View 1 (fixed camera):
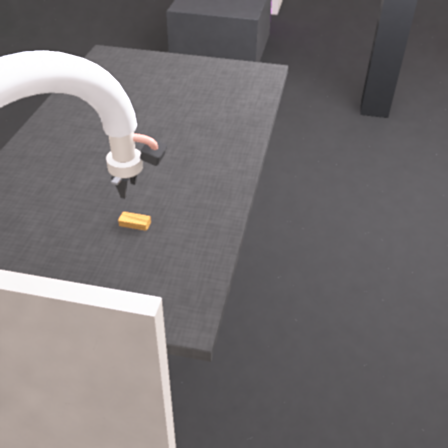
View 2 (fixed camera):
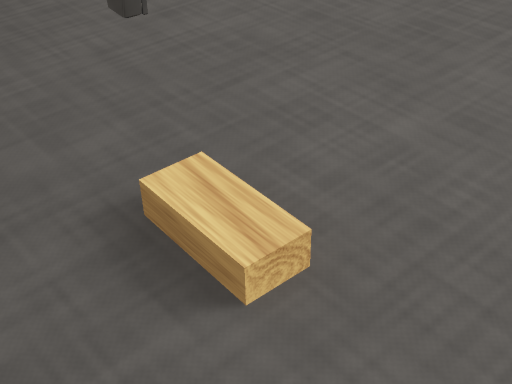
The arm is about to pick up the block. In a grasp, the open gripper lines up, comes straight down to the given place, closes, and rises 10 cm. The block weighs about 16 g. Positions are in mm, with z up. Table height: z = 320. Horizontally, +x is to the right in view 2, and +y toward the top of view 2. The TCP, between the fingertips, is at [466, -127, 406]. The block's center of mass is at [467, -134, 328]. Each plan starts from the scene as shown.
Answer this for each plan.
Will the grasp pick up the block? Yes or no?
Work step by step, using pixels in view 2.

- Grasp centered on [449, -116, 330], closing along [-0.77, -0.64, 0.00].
Open fingertips: [126, 209] and [218, 167]
Their height above the table: 10 mm
Way in: clear.
The fingers overlap it by 6 mm from their tips.
Width at the pads: 27 mm
Once gripped, the pads press on it head-on.
Weight: about 16 g
Center of mass: [221, 221], 25 mm horizontally from the middle of where it's gripped
The pads can hold that.
Answer: Yes

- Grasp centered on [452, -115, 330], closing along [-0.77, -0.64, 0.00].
Open fingertips: [134, 206] and [224, 163]
Their height above the table: 10 mm
Way in: clear.
The fingers overlap it by 6 mm from their tips.
Width at the pads: 26 mm
Once gripped, the pads press on it head-on.
Weight: about 16 g
Center of mass: [221, 221], 25 mm horizontally from the middle of where it's gripped
The pads can hold that.
Answer: Yes

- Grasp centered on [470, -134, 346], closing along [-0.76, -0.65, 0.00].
Open fingertips: [177, 203] and [272, 156]
Their height above the table: 26 mm
Way in: clear.
Between the pads: nothing. They close 10 mm short of it.
Answer: No

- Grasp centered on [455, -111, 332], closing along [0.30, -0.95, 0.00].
Open fingertips: [178, 147] and [202, 207]
Their height above the table: 12 mm
Way in: a finger hits the block at [215, 196].
Answer: No

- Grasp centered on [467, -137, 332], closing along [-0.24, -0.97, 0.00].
Open fingertips: [200, 258] and [234, 185]
Their height above the table: 12 mm
Way in: a finger hits the block at [223, 173].
Answer: No
